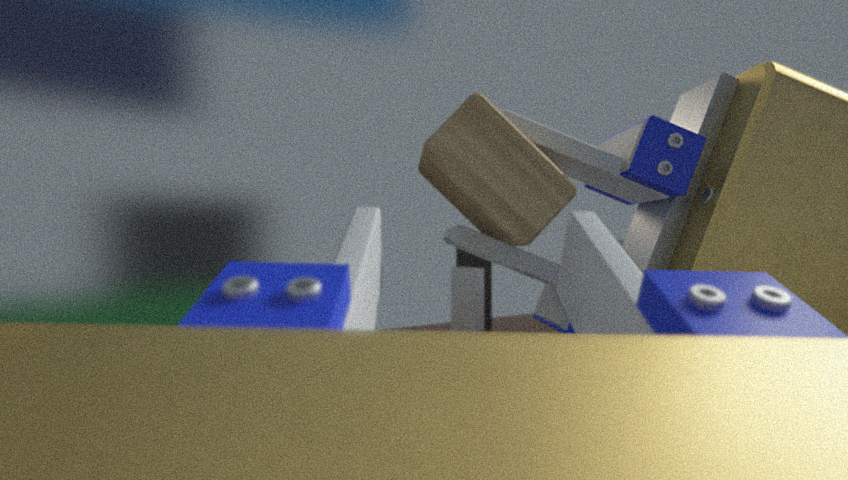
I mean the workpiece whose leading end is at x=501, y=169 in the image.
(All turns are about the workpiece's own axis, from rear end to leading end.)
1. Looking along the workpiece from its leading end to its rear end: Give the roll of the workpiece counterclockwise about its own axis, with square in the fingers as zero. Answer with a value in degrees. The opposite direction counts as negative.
-22

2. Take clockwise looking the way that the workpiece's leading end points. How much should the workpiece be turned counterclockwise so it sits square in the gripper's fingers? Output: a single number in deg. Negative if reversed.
-22
